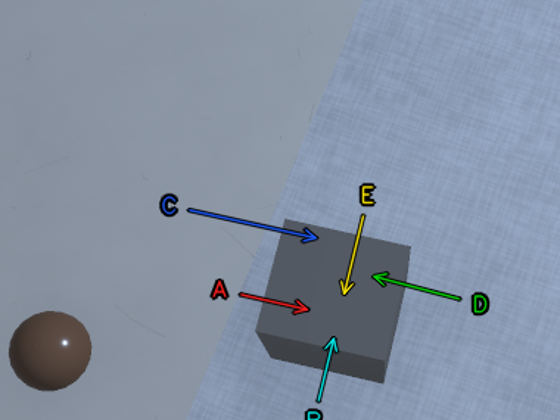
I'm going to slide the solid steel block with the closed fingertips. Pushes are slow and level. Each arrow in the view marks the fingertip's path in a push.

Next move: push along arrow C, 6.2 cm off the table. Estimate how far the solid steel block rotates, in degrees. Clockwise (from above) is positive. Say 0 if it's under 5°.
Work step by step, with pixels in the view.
The push goes from (189, 210) to (315, 237).
In the view, it goes mostly right.
The center of mass is at (336, 305). Projected to the push's height, it's at (334, 293).
The push's line passes above the center of mass.
Pushing right, above the center of mass, turns it clockwise.
Answer: 24
